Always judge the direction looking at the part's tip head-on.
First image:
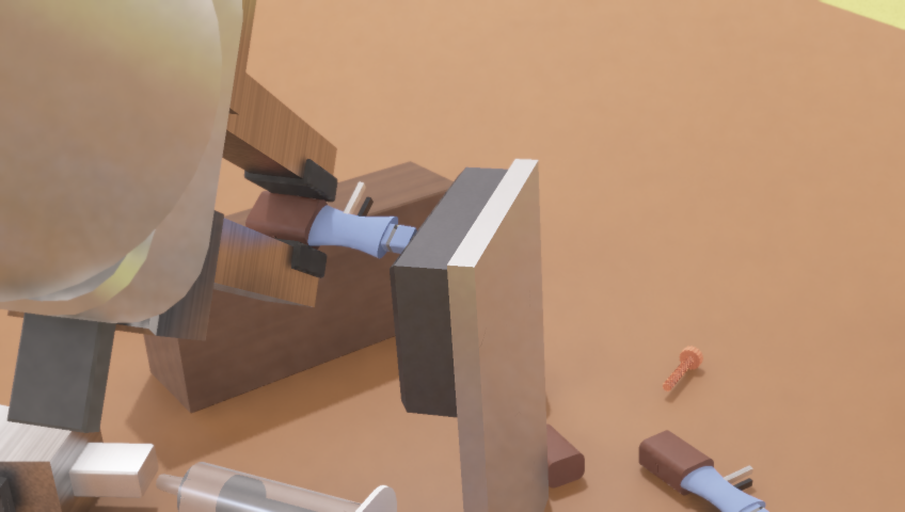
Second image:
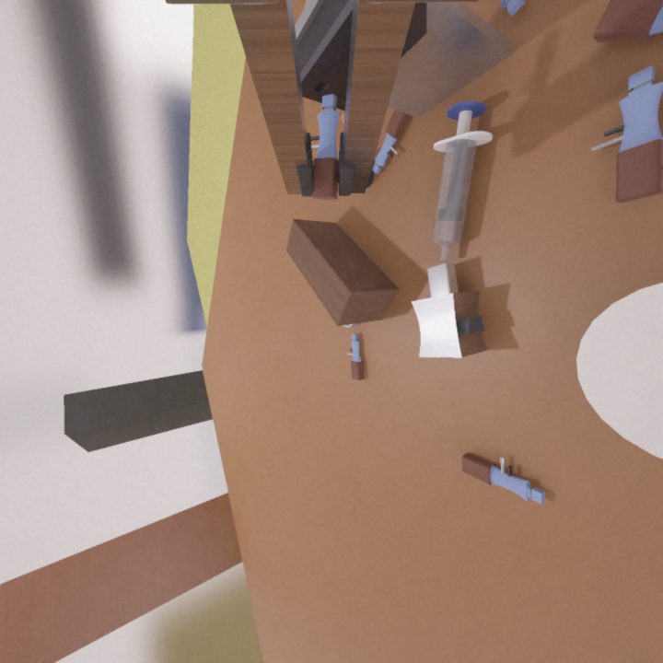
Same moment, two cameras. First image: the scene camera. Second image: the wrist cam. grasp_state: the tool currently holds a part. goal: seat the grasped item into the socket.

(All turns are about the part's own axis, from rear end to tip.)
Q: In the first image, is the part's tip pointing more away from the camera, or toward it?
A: toward
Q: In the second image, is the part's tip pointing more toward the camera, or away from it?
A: away
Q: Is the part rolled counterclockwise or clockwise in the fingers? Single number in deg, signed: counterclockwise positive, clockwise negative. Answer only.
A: -27.3
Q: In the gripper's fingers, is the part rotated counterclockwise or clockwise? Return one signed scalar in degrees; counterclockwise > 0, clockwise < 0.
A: -27.3
